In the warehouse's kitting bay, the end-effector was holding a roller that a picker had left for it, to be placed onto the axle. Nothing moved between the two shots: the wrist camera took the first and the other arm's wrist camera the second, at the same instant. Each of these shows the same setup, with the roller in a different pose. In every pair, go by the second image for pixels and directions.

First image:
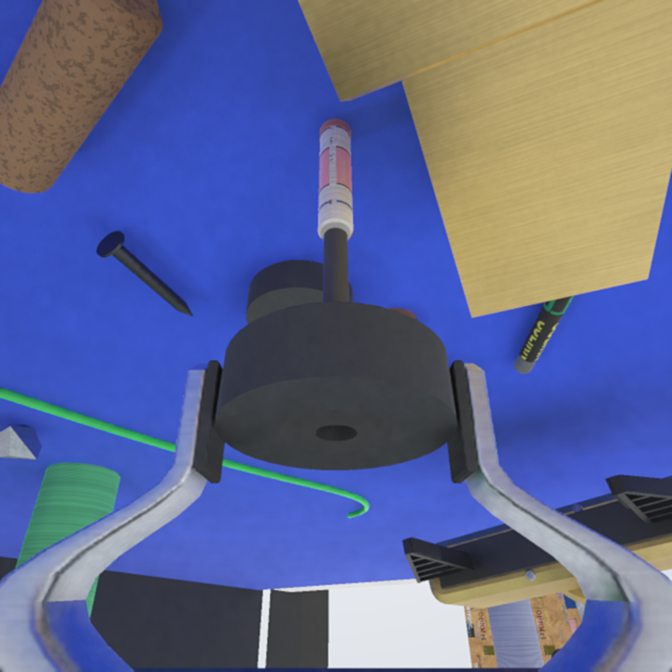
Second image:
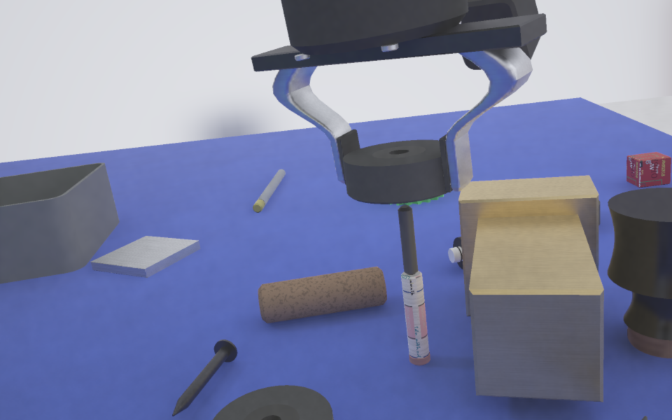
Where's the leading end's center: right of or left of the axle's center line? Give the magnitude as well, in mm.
0 mm
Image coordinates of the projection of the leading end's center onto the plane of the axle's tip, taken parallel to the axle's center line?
(404, 206)

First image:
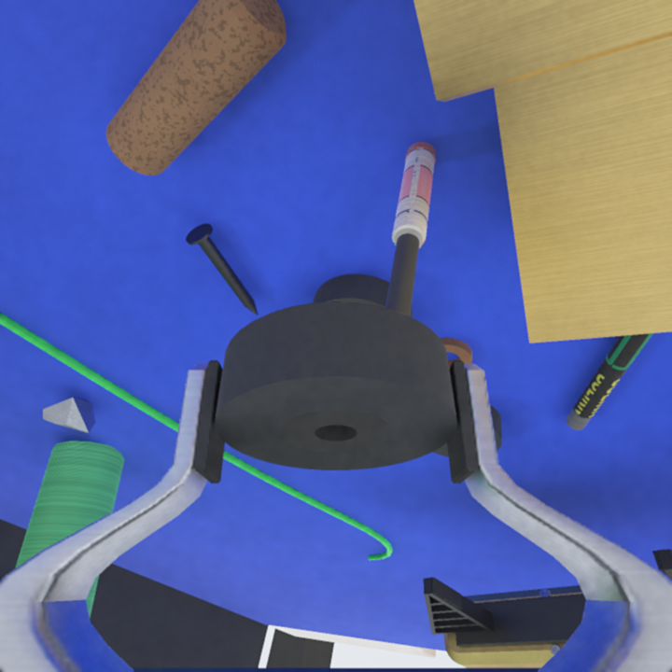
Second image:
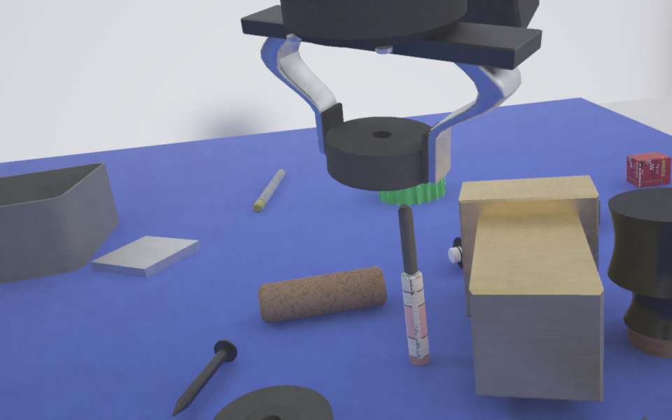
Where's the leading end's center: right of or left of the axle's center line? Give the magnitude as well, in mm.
7 mm left
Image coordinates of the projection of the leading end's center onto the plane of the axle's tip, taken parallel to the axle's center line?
(385, 203)

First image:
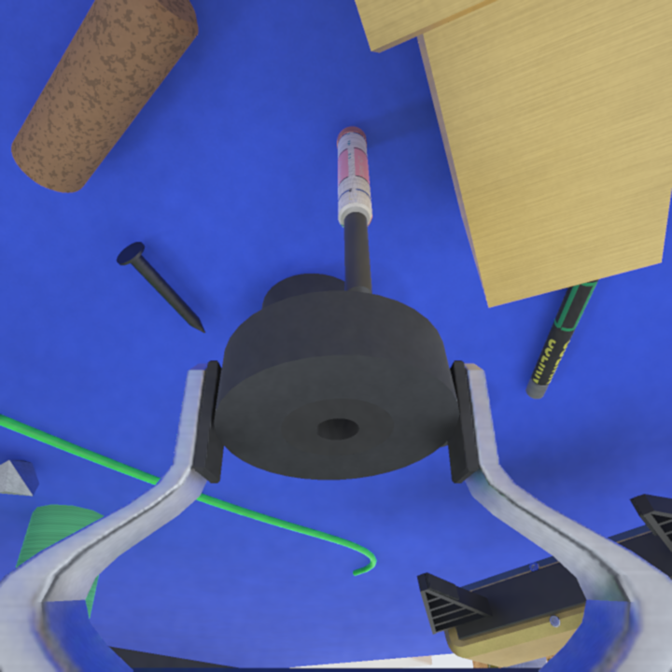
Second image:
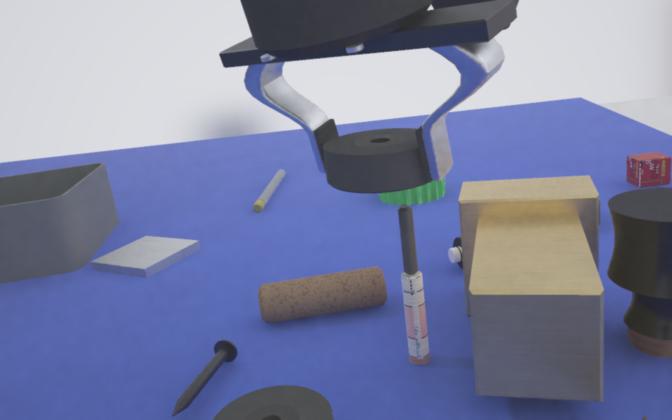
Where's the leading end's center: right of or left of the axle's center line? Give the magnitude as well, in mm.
7 mm left
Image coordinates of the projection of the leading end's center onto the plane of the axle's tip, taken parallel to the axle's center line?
(386, 209)

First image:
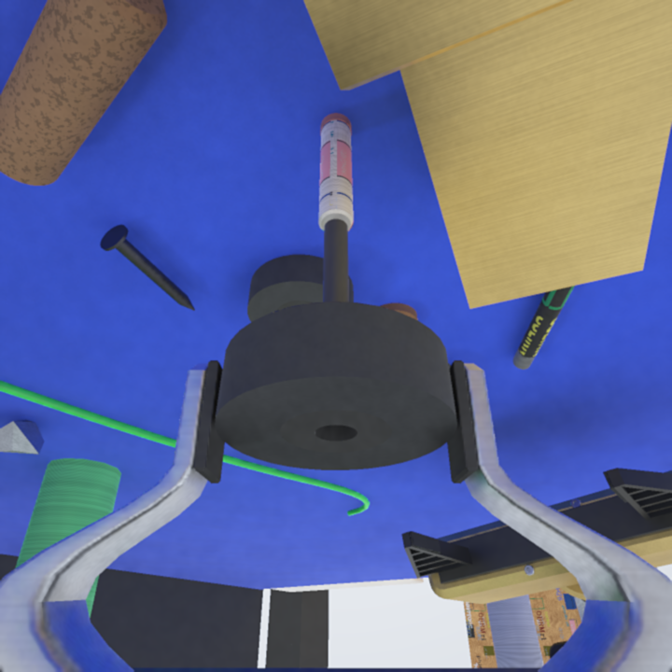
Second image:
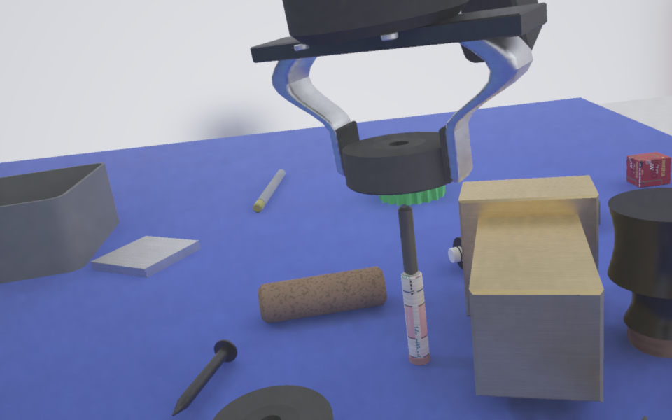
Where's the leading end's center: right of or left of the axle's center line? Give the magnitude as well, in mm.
0 mm
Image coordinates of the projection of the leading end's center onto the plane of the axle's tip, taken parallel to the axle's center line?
(404, 206)

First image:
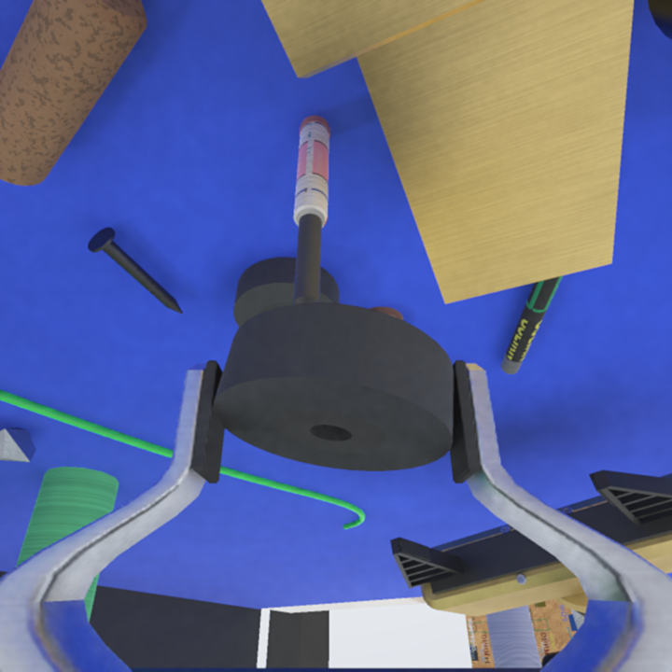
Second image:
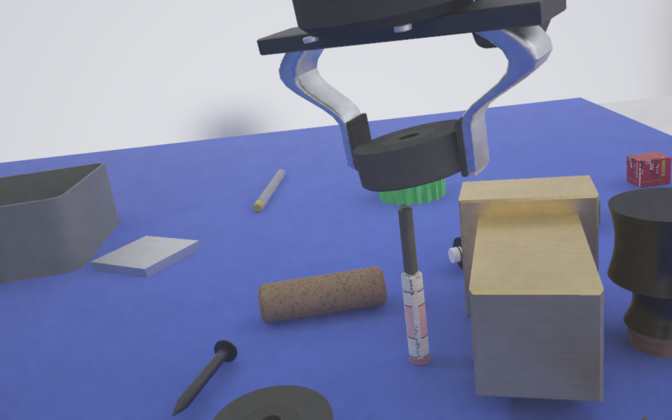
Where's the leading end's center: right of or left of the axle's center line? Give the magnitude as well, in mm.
6 mm right
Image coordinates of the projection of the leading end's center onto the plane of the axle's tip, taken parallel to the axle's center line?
(421, 208)
